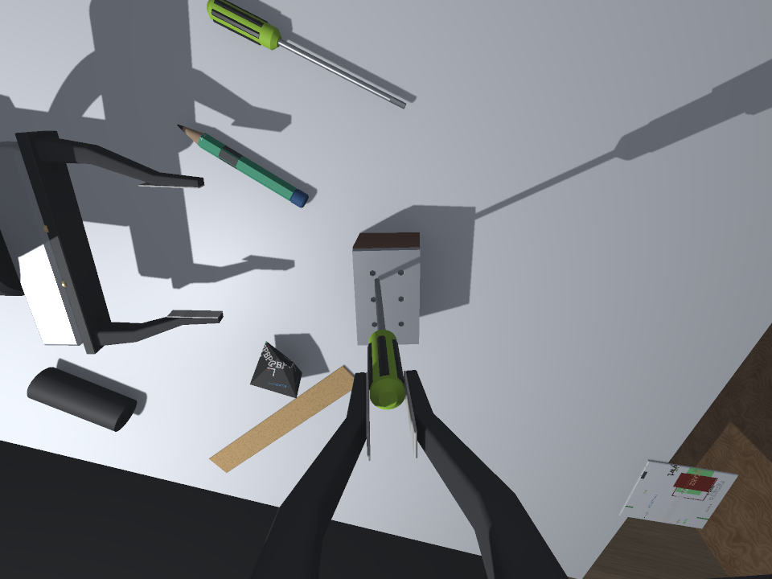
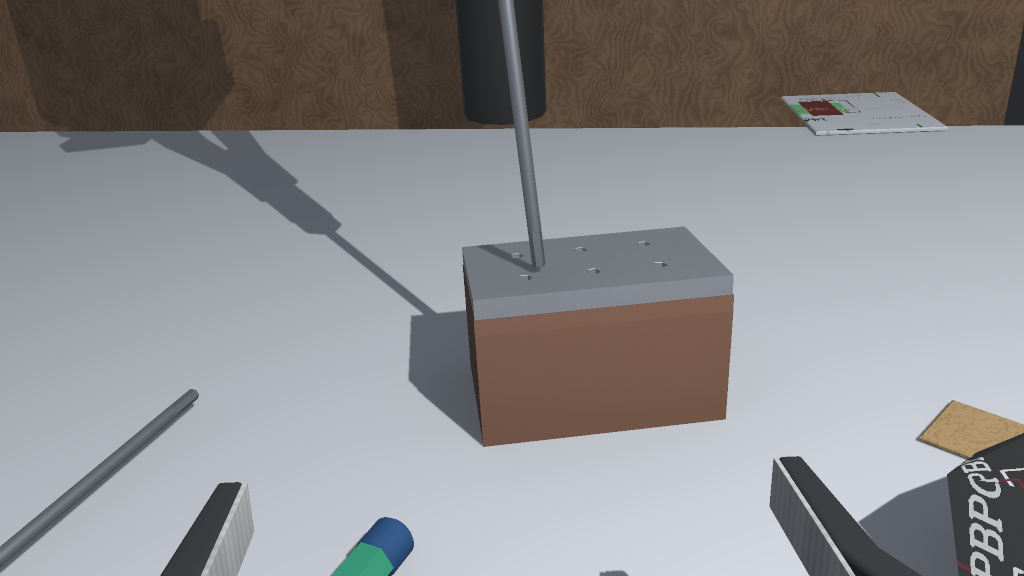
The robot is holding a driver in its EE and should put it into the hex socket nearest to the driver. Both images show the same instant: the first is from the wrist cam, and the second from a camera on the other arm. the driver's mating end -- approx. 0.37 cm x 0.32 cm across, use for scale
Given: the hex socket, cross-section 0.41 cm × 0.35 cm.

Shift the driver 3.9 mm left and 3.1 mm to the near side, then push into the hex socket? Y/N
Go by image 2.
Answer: No. Tilt the driver's back end 4° right and 2° to the near side, pivoting on its tip. Then make that move, and slide it straight in.
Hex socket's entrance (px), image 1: [372, 273]
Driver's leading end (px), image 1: [376, 280]
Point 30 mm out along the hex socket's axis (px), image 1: [371, 291]
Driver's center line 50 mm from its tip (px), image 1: [379, 310]
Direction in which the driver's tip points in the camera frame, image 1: [-0.05, -0.33, 0.94]
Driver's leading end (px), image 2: [539, 265]
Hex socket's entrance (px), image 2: [524, 277]
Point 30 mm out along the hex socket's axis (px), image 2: [518, 167]
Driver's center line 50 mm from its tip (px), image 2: [515, 77]
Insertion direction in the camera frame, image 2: [0.06, 0.93, 0.37]
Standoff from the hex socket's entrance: 2.0 mm
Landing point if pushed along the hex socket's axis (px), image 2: [539, 272]
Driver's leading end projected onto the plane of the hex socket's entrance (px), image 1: [377, 279]

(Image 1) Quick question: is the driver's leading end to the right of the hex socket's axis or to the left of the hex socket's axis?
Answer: Right
